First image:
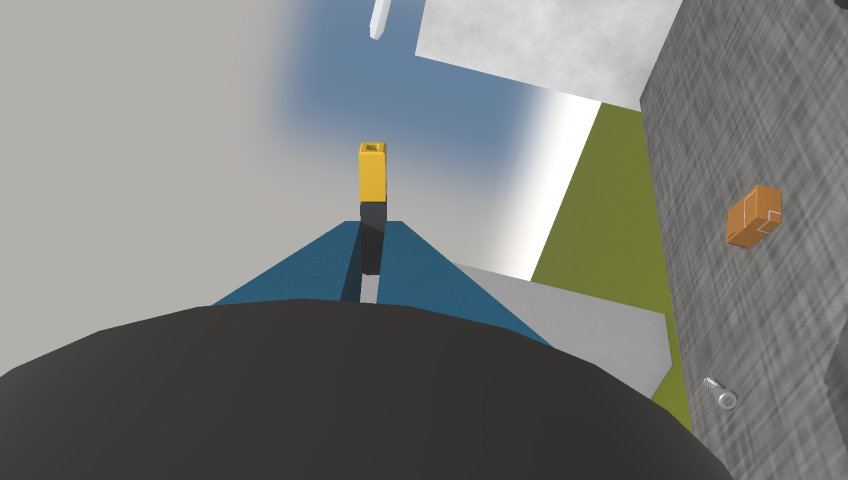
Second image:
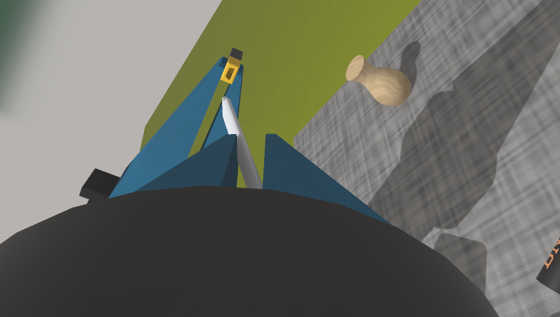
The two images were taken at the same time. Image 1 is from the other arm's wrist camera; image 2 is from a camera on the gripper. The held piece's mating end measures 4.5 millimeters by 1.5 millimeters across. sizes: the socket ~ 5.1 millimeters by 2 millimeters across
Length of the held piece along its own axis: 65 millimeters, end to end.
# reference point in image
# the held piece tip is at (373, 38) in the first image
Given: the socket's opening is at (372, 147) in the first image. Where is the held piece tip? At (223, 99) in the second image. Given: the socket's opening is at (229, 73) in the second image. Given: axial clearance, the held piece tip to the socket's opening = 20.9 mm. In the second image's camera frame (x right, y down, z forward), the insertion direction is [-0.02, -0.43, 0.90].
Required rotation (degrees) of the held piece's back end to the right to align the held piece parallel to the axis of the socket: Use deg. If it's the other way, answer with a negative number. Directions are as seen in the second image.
-15

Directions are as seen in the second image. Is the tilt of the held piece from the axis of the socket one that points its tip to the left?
yes

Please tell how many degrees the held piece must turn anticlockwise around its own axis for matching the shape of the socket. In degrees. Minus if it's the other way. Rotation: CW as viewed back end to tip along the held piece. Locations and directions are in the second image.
-22

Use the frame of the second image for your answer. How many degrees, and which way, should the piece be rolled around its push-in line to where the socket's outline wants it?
22° clockwise.

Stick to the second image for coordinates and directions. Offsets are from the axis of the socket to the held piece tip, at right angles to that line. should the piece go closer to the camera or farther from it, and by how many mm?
closer to the camera, 3.8 mm

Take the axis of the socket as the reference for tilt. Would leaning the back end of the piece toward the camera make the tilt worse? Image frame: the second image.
No

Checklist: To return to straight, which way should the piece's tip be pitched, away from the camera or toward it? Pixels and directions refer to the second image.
The tip should be pitched 2° away from the camera.
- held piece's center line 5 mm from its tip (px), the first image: (380, 9)
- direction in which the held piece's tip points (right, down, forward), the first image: [-0.27, 0.89, 0.36]
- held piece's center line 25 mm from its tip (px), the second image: (235, 133)
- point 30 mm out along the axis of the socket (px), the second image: (222, 98)
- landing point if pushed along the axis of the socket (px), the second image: (228, 82)
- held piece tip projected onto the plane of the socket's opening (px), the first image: (375, 152)
